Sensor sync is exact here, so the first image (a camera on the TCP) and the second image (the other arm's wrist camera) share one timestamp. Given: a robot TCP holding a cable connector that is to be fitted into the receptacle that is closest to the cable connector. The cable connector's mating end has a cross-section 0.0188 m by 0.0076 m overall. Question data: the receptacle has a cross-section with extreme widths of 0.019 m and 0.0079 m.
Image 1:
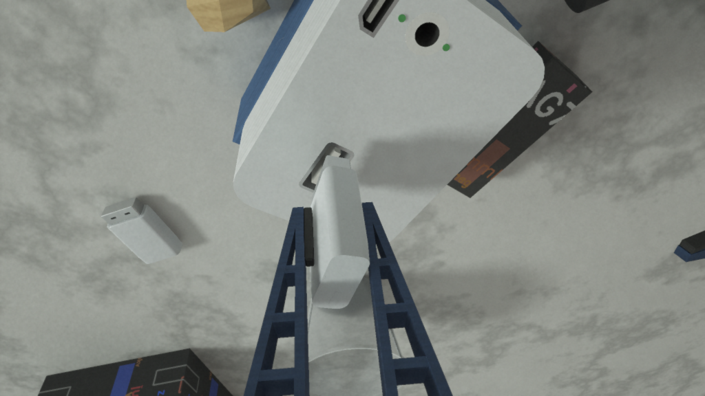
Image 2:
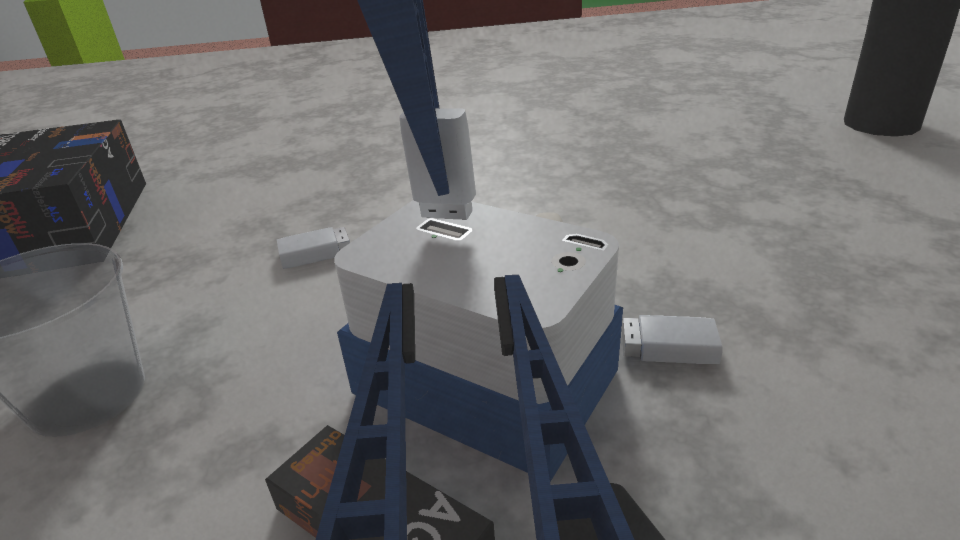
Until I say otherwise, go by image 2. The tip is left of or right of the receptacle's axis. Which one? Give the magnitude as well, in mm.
right, 1.7 mm

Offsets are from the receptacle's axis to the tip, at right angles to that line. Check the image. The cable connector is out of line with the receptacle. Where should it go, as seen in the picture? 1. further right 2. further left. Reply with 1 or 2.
2

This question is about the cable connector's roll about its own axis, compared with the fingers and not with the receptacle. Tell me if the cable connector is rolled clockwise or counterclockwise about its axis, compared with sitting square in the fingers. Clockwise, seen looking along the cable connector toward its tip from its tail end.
clockwise

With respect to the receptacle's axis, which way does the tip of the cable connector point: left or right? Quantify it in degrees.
right, 2°

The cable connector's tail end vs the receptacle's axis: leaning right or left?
left

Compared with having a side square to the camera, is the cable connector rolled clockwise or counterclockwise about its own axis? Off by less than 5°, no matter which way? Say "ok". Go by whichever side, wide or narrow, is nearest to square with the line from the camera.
clockwise

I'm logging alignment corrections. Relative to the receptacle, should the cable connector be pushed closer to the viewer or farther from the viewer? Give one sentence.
It should be pushed farther from the viewer.

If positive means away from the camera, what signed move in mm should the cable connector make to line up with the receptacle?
+1.3 mm

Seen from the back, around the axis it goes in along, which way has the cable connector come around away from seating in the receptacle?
Counterclockwise

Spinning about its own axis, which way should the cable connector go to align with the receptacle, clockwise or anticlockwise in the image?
It should go clockwise.
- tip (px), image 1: [330, 179]
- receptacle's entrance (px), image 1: [325, 170]
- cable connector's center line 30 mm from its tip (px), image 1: [336, 253]
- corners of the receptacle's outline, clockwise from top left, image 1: [330, 144], [351, 154], [321, 193], [301, 184]
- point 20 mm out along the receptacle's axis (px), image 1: [328, 211]
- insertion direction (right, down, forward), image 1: [-0.08, -0.67, 0.74]
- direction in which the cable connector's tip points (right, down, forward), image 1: [-0.10, -0.69, 0.71]
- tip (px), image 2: [447, 214]
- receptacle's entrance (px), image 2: [444, 229]
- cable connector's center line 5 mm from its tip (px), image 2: [445, 202]
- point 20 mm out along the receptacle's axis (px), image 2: [439, 182]
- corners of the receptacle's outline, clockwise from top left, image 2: [418, 228], [430, 219], [470, 229], [458, 239]
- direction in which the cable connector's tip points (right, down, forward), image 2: [0.10, 0.82, 0.56]
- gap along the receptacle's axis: 7.0 mm
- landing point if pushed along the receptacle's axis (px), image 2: [448, 230]
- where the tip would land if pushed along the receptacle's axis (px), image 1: [329, 165]

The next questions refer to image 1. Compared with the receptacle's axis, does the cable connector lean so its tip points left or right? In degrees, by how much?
left, 1°

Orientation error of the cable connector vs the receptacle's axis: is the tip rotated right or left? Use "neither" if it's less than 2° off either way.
neither
